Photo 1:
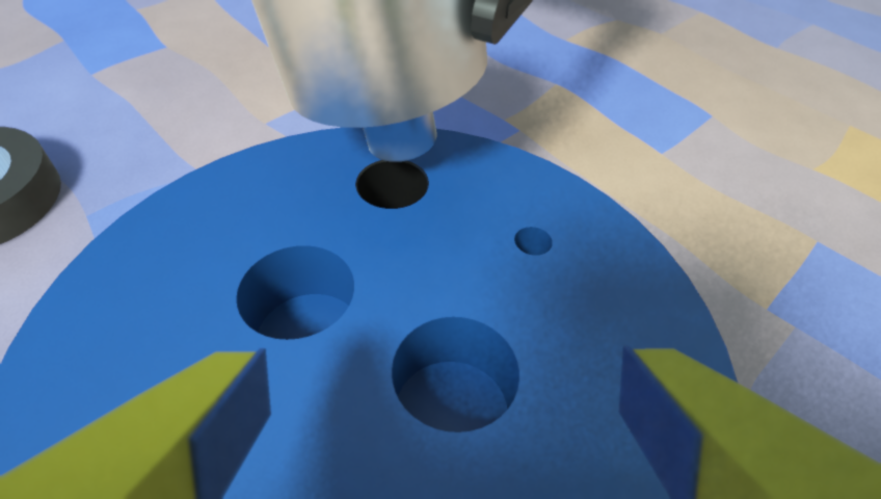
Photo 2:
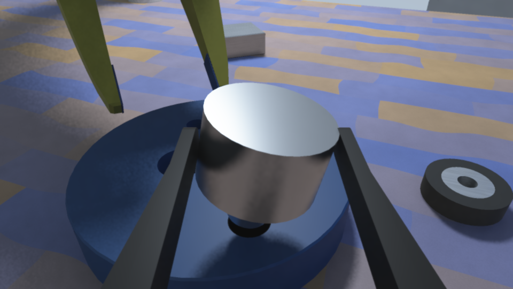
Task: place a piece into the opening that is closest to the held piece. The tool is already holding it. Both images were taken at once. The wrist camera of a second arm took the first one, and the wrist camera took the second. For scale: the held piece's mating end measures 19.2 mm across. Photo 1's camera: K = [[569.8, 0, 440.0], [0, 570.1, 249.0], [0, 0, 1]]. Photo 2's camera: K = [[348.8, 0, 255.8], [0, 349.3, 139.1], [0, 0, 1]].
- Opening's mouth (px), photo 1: [392, 182]
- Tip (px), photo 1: [403, 141]
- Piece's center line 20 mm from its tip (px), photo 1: [387, 74]
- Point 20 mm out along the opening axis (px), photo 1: [389, 125]
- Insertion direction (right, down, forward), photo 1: [-0.03, 0.65, 0.76]
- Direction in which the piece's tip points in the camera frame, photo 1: [0.15, 0.71, 0.69]
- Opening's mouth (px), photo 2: [249, 220]
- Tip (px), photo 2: [247, 212]
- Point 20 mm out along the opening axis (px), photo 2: [248, 188]
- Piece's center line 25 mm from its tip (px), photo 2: [258, 169]
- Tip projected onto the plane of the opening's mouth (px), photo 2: [247, 229]
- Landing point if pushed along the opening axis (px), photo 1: [403, 171]
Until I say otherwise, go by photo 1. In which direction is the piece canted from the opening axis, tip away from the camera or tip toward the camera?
Toward
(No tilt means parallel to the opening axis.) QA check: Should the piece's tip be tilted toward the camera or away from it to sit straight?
The tip should be tilted 6° away from the camera.
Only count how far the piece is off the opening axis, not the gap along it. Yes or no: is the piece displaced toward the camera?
No
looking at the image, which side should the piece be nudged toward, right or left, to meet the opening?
left
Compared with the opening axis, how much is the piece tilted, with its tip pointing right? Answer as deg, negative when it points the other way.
10
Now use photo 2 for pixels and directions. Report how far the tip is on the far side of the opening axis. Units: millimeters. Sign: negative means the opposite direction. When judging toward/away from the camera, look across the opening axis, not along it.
-5.5
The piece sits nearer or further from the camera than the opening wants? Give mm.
Nearer, 5.5 mm.
